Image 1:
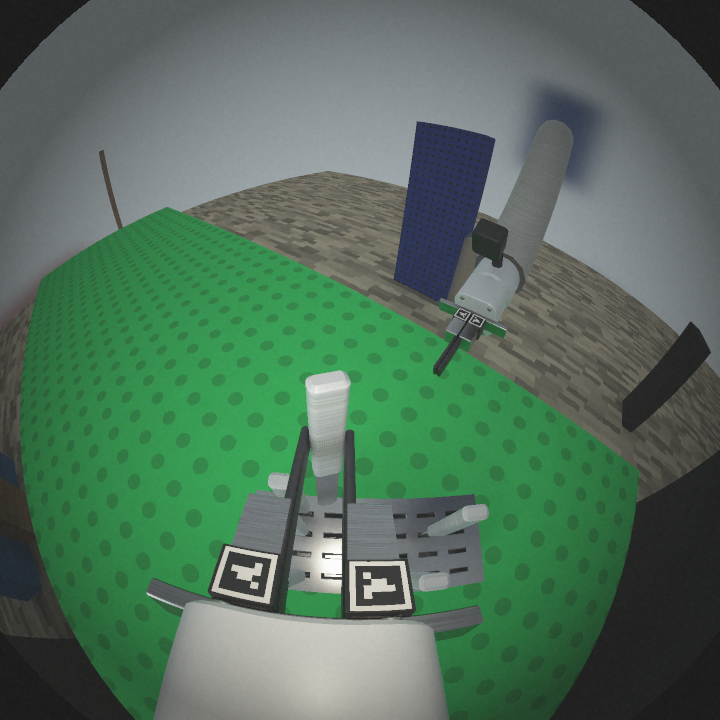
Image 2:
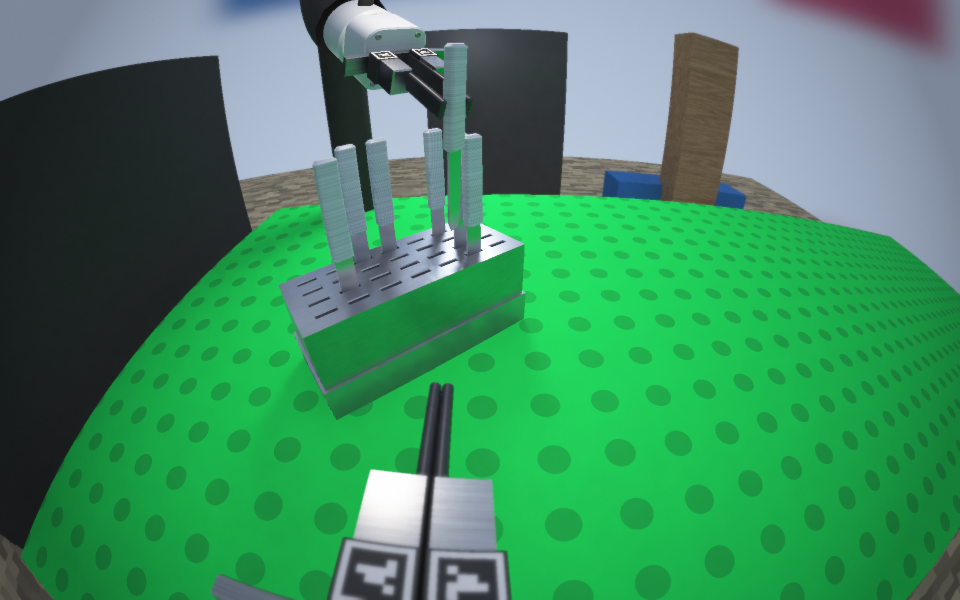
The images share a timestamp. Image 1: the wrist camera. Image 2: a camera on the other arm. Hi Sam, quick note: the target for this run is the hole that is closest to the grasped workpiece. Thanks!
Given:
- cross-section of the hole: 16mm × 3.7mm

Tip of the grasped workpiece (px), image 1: (327, 504)
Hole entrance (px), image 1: (334, 515)
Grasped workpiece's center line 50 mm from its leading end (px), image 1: (327, 478)
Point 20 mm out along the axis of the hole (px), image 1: (334, 511)
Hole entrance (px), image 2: (448, 262)
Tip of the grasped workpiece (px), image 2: (454, 228)
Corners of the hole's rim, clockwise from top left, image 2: (438, 264), (455, 258), (457, 260), (441, 266)
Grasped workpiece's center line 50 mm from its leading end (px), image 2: (454, 166)
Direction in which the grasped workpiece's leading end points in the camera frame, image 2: [-0.04, 0.76, 0.65]
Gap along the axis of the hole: 0.0288 m
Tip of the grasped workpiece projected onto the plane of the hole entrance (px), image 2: (455, 261)
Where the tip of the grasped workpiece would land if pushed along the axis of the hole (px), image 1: (328, 511)

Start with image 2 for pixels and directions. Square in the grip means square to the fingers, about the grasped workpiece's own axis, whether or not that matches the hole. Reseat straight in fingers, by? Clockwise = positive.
+20°

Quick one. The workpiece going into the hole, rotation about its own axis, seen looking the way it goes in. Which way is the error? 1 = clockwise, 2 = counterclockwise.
2

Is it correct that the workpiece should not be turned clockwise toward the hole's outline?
No

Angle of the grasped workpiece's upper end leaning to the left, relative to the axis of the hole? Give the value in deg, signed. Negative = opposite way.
-2

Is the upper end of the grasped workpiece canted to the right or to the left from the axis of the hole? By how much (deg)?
Right, 2°

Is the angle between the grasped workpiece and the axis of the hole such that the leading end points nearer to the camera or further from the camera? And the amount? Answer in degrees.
Further, 7°

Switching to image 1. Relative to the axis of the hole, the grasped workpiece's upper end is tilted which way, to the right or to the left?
Right
